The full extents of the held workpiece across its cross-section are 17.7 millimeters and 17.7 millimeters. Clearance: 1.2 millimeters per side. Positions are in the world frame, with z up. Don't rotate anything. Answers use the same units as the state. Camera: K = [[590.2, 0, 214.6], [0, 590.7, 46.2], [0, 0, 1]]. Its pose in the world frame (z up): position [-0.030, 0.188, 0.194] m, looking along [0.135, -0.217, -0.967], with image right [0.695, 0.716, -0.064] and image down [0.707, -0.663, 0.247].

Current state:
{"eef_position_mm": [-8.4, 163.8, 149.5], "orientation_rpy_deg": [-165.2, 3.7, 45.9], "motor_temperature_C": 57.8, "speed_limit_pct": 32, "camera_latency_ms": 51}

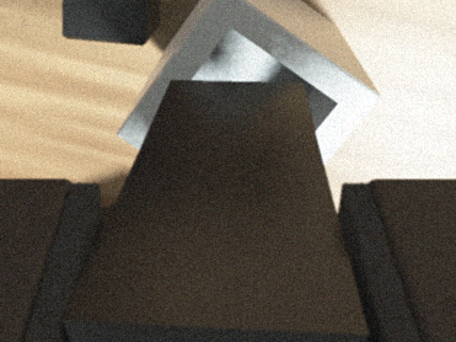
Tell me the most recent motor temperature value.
57.8 C
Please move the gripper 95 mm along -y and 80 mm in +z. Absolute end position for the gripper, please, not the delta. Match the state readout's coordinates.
[-8.4, 68.8, 229.5]
